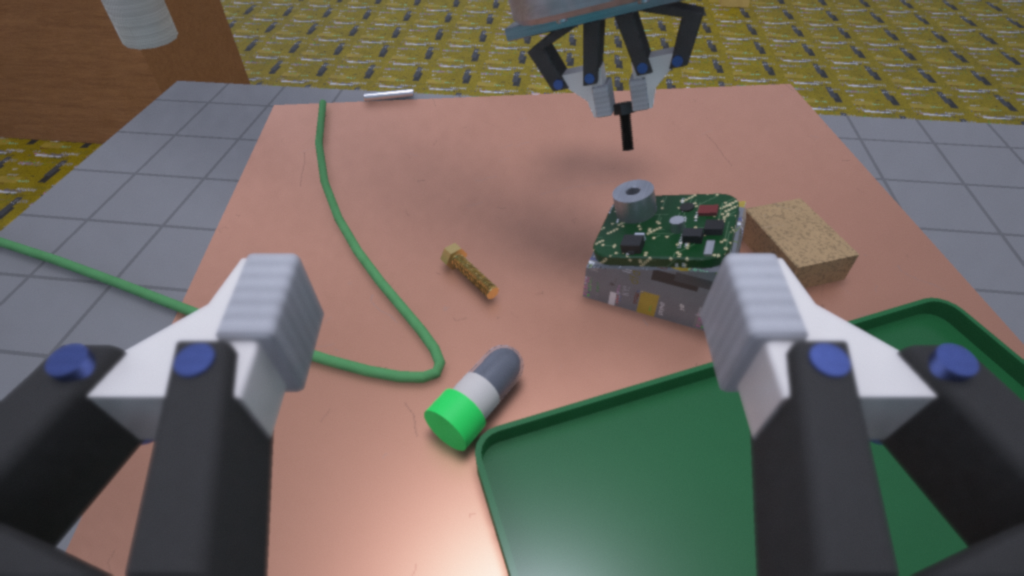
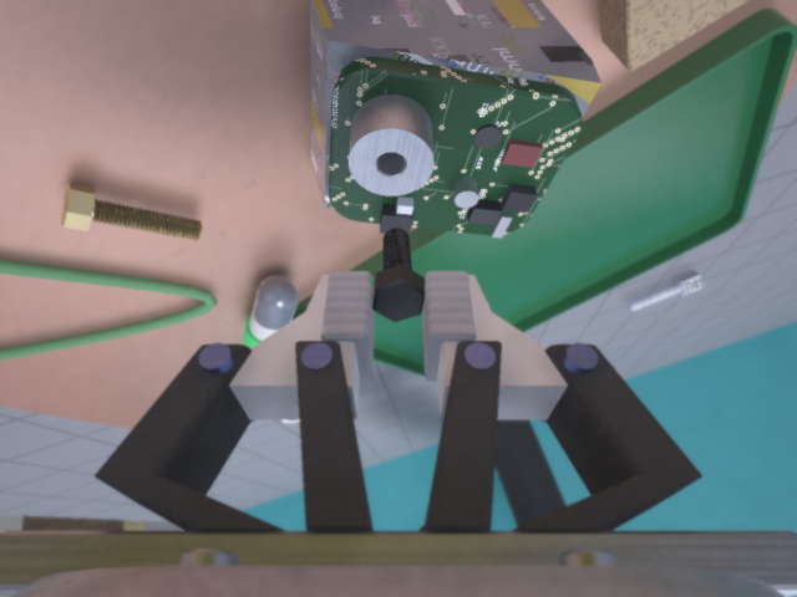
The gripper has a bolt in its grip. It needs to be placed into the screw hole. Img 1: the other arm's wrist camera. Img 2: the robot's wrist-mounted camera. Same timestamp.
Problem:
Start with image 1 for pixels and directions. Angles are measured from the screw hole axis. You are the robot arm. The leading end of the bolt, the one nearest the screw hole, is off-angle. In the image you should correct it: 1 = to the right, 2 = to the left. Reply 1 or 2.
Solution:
1
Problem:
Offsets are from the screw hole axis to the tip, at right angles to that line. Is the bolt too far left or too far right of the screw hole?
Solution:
right
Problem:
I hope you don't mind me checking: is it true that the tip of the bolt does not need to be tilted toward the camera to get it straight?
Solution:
Yes
